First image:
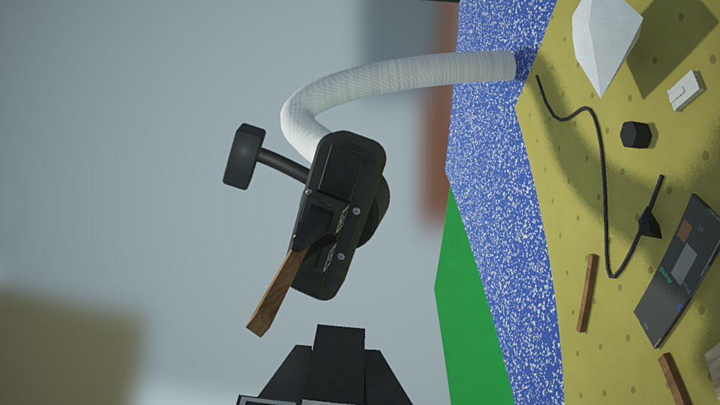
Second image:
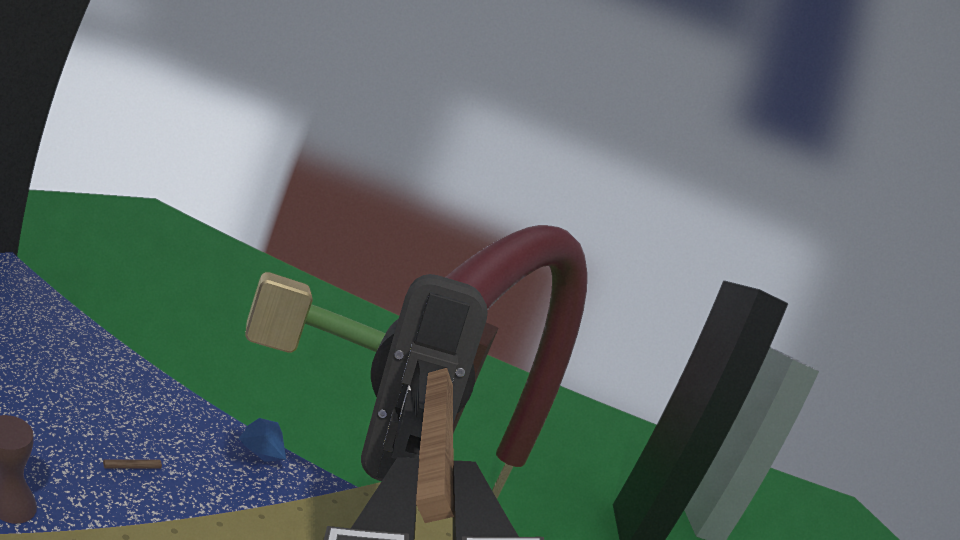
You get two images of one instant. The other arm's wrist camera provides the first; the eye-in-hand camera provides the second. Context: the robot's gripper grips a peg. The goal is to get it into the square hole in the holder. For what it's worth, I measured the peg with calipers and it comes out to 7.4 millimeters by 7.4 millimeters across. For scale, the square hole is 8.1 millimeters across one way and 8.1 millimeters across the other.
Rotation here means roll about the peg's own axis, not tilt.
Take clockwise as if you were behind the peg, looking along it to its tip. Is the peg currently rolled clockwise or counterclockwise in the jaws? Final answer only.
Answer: Counterclockwise
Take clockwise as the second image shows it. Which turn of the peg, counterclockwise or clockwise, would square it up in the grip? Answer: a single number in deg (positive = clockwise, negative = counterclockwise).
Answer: +21
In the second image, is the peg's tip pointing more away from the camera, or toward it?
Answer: Away
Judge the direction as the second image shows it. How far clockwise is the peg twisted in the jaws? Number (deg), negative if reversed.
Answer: -21
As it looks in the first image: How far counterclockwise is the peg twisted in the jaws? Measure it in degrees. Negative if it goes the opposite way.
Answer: -21
